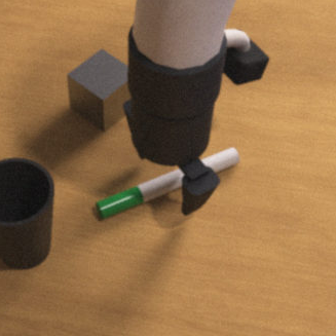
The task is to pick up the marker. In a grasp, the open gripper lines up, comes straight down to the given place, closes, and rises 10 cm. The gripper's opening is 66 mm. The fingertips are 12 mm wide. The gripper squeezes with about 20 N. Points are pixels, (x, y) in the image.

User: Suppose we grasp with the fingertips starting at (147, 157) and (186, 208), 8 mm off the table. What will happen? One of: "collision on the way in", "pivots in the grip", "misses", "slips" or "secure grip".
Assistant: secure grip
